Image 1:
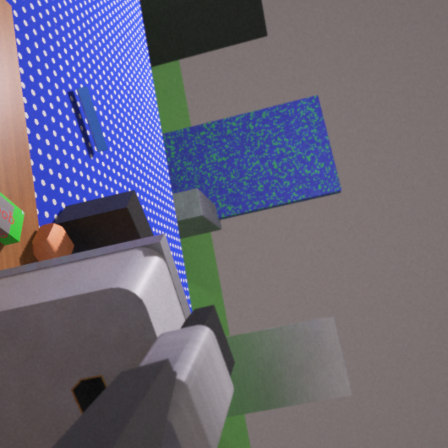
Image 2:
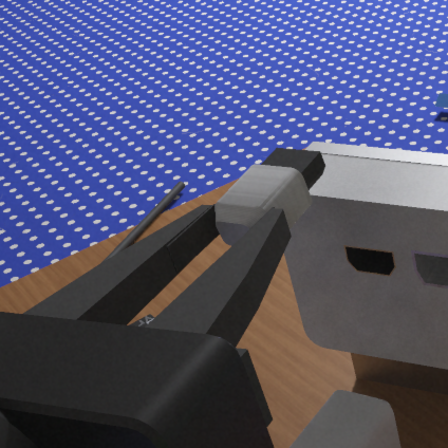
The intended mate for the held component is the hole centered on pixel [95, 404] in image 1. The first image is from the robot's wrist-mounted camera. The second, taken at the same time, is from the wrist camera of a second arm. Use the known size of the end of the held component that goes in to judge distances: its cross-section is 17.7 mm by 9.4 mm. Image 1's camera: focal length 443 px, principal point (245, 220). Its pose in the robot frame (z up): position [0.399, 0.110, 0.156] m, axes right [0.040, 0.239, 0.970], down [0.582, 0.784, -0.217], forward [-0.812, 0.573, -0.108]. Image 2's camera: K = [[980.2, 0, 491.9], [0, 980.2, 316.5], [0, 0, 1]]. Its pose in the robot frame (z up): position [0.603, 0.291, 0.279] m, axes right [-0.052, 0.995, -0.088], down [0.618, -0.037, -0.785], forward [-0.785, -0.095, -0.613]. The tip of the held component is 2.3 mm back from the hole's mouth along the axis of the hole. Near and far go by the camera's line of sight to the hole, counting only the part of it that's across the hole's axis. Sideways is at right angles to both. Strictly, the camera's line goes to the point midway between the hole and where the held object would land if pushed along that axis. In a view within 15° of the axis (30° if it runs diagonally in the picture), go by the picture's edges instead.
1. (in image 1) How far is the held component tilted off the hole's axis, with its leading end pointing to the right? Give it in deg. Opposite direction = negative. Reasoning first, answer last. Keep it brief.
Leading end at (208, 336)
30 mm back along its center line: (173, 413)
If it were straight, that would be at (192, 421)
The difference has a component of 20.6 px to the left
At about 4.85 px/mm, that's 20.6 / 4.85 = 4.2 mm
Its tail end leans asin(4.2 / 30) = 8° that way, so its leading end points to the right
So: 8
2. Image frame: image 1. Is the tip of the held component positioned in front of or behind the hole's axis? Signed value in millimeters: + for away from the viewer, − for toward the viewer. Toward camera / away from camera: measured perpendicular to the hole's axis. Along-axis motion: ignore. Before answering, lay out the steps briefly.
Image 1: leading end at (208, 336), hole at (95, 404)
Image 2: leading end at (303, 160), hole at (370, 261)
Let g be the gap along the axis, d the offset away from image 1's camera, and s the offset to the right in image 1
s ≈ 23.3 mm
In image 1 it looks -25.2 mm out along the axis: 0.71 g + 0.7 d - 0.08 s = -25.2
In image 2 it looks -37.5 mm across the axis (right is positive): 1.0 d - 0.07 s = -37.5
Solving: g = 2.5 mm, d = -35.9 mm
So: -35.9
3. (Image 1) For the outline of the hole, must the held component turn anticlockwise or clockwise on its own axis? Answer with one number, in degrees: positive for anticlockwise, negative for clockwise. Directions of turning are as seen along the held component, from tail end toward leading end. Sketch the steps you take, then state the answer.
Across its leading end, its midline runs from (192, 340) to (224, 333)
Matched to the hole, that would run from (192, 338) to (225, 334)
So it's rolled about 4° anticlockwise
So: -4
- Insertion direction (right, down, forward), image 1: [0.03, -0.33, 0.94]
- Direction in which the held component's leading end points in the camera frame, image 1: [0.16, -0.28, 0.95]
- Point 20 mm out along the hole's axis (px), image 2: (345, 294)
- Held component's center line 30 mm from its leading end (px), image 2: (253, 216)
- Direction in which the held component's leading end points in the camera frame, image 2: [0.40, -0.67, 0.62]
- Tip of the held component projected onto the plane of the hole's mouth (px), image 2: (306, 157)
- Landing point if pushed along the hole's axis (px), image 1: (209, 331)
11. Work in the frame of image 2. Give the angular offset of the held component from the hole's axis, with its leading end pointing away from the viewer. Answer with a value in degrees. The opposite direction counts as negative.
-8
